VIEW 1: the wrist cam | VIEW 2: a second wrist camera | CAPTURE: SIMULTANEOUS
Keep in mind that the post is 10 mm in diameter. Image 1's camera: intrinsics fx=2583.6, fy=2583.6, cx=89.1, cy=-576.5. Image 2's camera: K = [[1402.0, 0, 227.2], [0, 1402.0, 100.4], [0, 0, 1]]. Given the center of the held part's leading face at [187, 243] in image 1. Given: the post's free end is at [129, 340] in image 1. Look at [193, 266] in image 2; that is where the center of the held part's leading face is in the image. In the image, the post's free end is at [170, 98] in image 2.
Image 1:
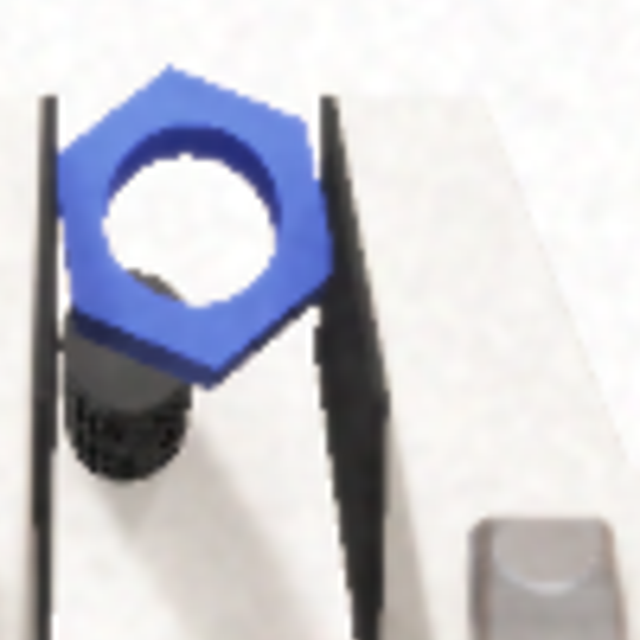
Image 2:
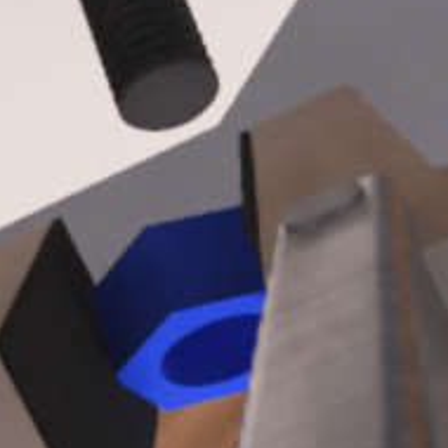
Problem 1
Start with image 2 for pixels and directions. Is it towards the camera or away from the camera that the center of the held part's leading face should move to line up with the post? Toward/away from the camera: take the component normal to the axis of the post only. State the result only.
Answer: towards
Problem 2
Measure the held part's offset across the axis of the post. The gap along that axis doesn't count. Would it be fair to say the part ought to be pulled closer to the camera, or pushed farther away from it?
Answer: pulled
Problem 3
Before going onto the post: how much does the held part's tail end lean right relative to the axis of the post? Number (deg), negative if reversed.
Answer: 0
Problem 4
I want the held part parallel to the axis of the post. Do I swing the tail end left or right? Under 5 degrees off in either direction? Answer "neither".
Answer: neither
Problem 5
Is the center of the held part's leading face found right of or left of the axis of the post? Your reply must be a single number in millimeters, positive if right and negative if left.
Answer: -3
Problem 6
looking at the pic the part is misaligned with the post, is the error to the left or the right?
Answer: to the left
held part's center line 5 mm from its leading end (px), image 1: [190, 225]
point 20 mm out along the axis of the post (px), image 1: [132, 277]
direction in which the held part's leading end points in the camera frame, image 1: [0.00, 0.50, 0.87]
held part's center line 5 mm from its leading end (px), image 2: [210, 315]
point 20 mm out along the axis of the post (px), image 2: [238, 281]
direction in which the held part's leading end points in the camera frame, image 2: [-0.30, -0.74, 0.60]
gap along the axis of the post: 15 mm
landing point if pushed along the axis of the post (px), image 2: [146, 133]
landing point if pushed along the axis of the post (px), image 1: [181, 292]
